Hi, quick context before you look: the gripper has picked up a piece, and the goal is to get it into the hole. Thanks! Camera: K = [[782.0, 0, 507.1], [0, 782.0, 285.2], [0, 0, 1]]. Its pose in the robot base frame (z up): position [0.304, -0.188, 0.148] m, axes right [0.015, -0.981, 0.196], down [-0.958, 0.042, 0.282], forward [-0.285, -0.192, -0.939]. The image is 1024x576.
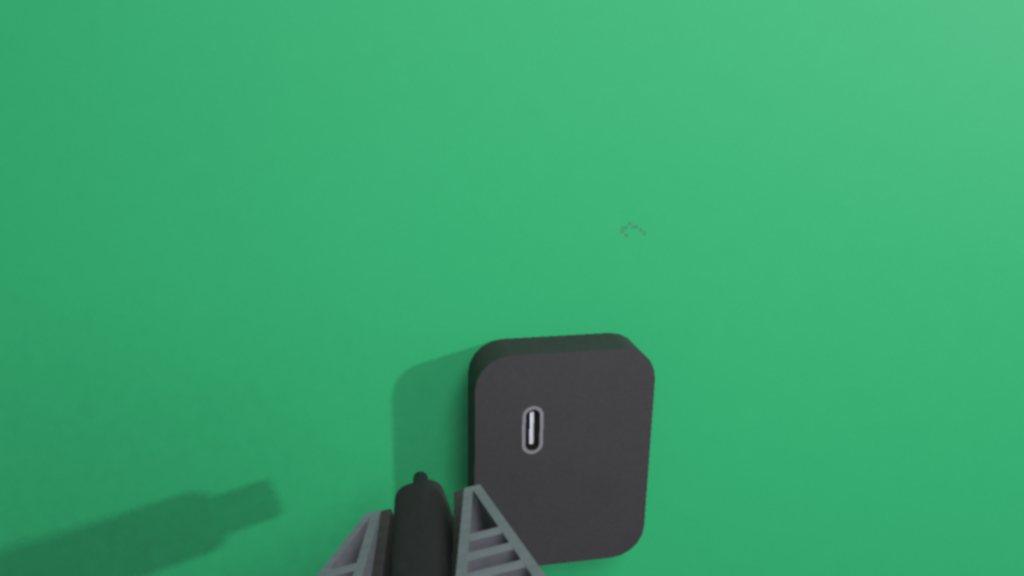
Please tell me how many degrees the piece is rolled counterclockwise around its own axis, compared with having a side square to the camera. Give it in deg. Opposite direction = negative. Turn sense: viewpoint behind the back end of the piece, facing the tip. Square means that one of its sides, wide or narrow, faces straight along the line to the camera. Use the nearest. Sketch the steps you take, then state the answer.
Across its tip, its midline runs from [418, 492] to [432, 488]
Square to the camera, that would run from [418, 491] to [432, 490]
So it's rolled about 16° counterclockwise
Final answer: 16

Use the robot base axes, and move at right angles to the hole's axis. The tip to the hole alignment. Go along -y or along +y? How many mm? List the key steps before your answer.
Move right ≈ 21.9 mm, along [0.29, -0.96, 0.00]
Move to the far side ≈ -0.1 mm, along [-0.96, -0.29, 0.00]
y: 21.9 × -0.96 + -0.1 × -0.29 = -21.0 mm
Final answer: -y, 21.0 mm

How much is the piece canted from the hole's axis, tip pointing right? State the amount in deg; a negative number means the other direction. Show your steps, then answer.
Tip at [425, 490]
20 mm back along its center line: [427, 560]
If it were straight, that would be at [438, 559]
The difference has a component of 10.4 px left
At about 6.66 px/mm, that's 10.4 / 6.66 = 1.6 mm
Its back end leans asin(1.6 / 20) = 5° that way, so its tip points right
Final answer: 5

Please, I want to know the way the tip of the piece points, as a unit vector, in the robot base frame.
[0.00, -0.08, -1.00]

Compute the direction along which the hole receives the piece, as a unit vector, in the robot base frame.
[0.00, 0.00, -1.00]

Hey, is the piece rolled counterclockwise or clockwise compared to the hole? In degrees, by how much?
counterclockwise, 17°

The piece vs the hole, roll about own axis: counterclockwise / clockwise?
counterclockwise

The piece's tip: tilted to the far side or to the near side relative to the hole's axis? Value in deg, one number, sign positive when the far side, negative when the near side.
1

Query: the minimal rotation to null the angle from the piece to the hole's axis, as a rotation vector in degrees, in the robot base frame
[5, 0, 0]

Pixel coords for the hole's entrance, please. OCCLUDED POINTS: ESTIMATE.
[532, 430]

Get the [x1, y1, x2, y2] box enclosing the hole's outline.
[525, 409, 540, 450]

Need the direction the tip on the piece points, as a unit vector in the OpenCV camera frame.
[-0.12, -0.29, 0.95]

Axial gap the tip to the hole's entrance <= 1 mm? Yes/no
no

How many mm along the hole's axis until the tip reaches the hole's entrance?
7.4 mm

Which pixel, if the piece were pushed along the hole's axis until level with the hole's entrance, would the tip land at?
[421, 469]

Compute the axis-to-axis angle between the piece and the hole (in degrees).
5°
